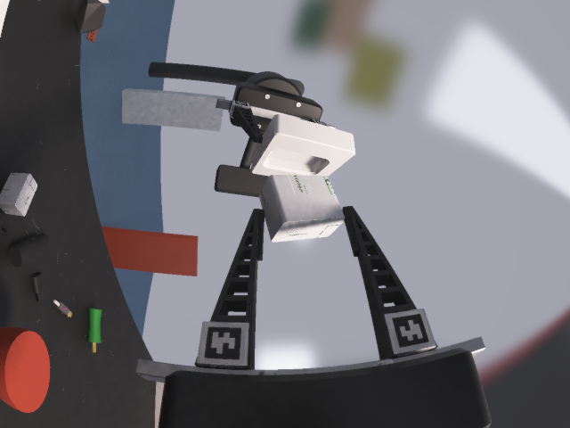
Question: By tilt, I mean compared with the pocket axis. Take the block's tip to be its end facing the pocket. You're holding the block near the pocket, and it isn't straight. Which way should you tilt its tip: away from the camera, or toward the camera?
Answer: toward

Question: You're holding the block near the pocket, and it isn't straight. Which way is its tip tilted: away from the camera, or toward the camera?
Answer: away

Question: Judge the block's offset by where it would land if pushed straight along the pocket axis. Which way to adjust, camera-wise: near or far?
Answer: Far.

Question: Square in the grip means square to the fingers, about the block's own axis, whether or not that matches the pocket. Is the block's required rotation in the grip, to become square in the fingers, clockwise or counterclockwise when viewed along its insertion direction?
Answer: Counterclockwise

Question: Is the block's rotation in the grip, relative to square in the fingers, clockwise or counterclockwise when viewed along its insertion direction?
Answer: Clockwise

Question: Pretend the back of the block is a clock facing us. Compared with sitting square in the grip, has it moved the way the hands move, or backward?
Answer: It has moved the way the hands move, 22°.

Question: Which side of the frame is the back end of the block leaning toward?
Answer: Right

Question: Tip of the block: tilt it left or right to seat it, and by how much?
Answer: Right by 16°

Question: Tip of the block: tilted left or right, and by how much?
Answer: Left by 16°

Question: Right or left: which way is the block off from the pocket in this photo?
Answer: It's off to the left.

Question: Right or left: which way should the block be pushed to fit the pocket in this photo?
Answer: It should be pushed to the right.
